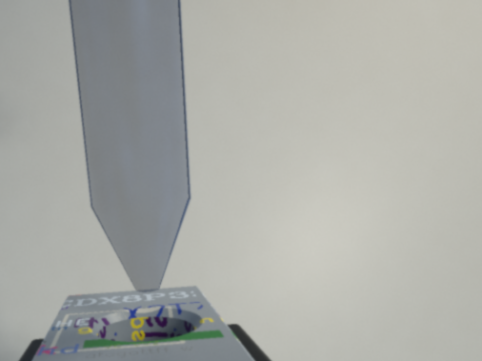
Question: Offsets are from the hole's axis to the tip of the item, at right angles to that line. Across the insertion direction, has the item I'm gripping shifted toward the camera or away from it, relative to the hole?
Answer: It has shifted toward the camera.

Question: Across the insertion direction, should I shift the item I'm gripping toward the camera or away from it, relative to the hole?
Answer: I should shift it away from the camera.

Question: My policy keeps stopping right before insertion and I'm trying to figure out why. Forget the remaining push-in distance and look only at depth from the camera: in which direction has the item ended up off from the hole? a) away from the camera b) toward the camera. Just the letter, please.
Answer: b

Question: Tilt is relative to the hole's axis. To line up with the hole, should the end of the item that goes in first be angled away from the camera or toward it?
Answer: toward

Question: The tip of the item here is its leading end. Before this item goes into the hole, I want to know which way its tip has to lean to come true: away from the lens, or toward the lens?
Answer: Toward the lens

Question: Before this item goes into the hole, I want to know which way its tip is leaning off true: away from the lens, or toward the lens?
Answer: Away from the lens

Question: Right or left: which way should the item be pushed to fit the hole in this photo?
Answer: It should be pushed to the left.

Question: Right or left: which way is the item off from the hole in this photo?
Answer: It's off to the right.
